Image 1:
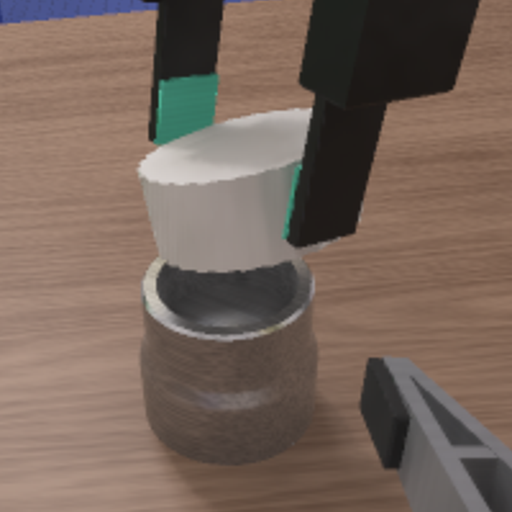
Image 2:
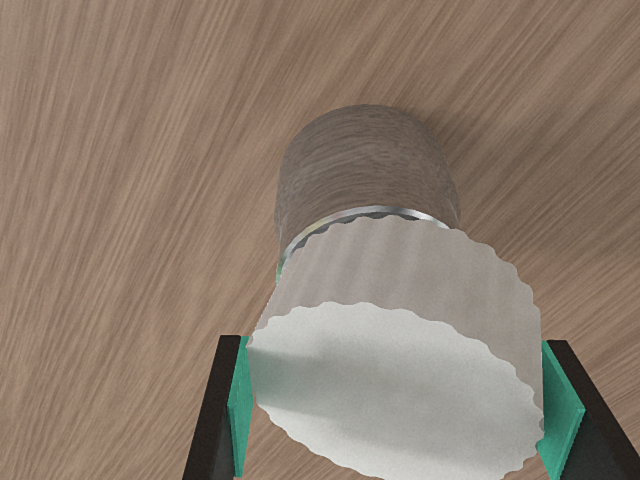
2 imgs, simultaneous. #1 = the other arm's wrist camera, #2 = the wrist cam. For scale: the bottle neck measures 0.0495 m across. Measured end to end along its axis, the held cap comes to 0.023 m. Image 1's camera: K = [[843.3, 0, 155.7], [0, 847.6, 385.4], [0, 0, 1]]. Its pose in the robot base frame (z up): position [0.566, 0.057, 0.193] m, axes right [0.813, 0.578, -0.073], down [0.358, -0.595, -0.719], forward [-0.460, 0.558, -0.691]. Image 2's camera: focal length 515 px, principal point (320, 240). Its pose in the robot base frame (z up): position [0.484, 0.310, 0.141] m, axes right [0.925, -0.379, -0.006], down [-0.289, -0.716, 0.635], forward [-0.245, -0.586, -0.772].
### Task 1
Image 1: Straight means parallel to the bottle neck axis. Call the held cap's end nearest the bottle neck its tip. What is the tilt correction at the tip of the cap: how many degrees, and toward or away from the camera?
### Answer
13° away from the camera
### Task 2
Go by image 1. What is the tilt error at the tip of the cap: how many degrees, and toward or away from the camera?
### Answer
13° toward the camera
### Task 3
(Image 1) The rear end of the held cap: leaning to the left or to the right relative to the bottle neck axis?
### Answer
Left
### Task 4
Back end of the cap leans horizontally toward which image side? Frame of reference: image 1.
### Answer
Left
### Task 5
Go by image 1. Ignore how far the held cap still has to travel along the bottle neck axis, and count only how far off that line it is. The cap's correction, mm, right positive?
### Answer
-9 mm
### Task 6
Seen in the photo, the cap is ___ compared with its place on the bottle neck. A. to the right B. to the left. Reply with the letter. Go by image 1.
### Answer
A
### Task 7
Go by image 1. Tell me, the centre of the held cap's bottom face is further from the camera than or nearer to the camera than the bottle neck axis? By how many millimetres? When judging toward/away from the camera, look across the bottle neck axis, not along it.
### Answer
1 mm further
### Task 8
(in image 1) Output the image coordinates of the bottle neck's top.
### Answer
(226, 280)
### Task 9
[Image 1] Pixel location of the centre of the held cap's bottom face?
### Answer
(258, 226)
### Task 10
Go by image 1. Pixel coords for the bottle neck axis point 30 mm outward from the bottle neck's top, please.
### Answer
(224, 186)
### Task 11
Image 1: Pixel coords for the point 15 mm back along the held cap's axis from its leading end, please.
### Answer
(248, 173)
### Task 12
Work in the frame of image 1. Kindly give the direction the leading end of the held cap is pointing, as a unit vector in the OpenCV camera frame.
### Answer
[0.24, 0.84, 0.49]
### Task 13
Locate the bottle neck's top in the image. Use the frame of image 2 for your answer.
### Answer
(373, 287)
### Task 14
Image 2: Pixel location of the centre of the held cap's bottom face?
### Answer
(402, 318)
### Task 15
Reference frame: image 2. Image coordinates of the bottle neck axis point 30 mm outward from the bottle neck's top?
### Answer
(384, 389)
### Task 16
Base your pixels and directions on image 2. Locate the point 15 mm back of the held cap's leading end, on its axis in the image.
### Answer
(389, 374)
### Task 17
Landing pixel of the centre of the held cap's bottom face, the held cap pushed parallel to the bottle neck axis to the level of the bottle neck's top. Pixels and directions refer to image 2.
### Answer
(394, 265)
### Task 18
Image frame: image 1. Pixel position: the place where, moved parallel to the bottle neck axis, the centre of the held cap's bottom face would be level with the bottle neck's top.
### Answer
(257, 278)
